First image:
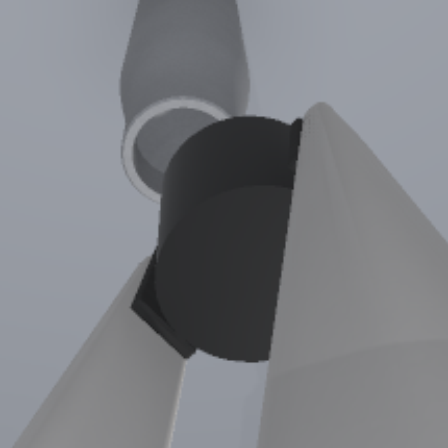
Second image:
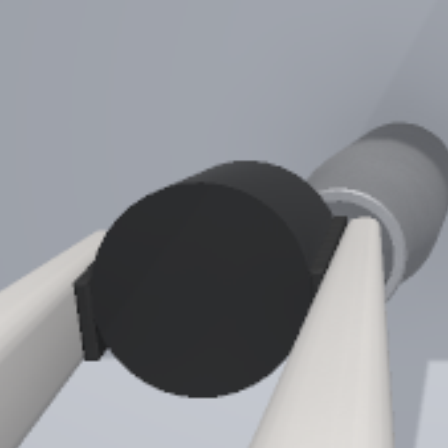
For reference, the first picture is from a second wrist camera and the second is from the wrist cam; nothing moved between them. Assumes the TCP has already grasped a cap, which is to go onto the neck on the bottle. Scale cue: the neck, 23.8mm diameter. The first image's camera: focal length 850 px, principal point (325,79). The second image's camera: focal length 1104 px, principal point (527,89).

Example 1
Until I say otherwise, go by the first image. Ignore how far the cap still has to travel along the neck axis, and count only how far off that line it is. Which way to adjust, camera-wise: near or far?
Far.

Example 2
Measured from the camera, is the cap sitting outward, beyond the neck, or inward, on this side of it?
Inward
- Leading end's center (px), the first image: (247,193)
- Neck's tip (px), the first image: (183,154)
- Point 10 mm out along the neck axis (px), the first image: (182,177)
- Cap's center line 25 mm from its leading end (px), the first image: (258,274)
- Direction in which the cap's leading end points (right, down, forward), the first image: [-0.14, -0.33, 0.93]
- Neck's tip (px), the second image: (338,255)
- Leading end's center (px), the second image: (248,252)
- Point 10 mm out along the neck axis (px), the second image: (329,267)
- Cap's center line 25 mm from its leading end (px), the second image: (201,289)
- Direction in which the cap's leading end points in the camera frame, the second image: [-0.01, -0.05, 1.00]
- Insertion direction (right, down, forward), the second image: [-0.01, -0.05, 1.00]
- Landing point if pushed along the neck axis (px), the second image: (279,226)
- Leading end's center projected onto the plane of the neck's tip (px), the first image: (240,139)

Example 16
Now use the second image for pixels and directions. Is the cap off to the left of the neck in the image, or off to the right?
It's off to the left.

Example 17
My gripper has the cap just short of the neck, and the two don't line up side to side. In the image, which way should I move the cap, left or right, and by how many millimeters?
Right, 10.2 mm
